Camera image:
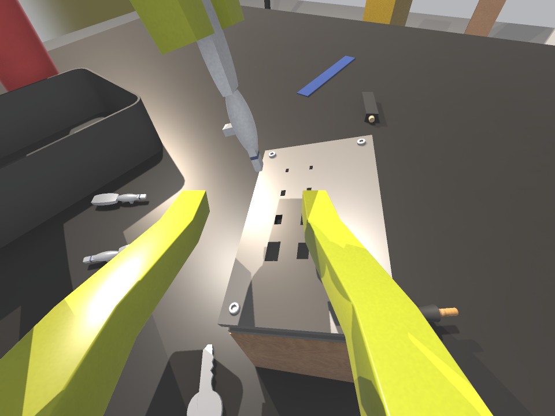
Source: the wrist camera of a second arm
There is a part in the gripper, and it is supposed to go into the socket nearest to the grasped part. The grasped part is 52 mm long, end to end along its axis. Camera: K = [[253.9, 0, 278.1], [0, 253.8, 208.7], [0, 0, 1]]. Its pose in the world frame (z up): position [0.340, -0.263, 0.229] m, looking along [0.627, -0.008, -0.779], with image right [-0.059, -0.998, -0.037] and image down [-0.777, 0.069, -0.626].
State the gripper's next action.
Swing the part's back end 3° left and 8° closer to the camera, pivoting on its tip. Roll it 7° clockwise, as seen from its back end. Shift the part 1.8 mm left and 2.8 mm closer to the camera. Then guide it straight in.

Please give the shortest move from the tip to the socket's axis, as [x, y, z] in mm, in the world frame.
[-3.1, 0.9, -0.1]

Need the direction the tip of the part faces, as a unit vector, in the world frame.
[-0.20, -0.22, -0.95]

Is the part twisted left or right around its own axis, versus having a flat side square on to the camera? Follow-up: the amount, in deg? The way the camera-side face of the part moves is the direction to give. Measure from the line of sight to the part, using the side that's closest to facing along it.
Unclear from this view: probably between 41° left and 11° left. A closer look or another angle would help.

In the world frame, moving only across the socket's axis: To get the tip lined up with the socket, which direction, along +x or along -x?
-x
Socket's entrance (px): (278, 219)
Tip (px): (260, 168)
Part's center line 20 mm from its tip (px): (240, 116)
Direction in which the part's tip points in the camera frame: [0.27, 0.74, 0.62]
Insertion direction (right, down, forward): [0.28, 0.63, 0.73]
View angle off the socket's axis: 41°
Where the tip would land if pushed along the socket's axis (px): (280, 213)
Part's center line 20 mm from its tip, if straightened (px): (238, 121)
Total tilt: 9°
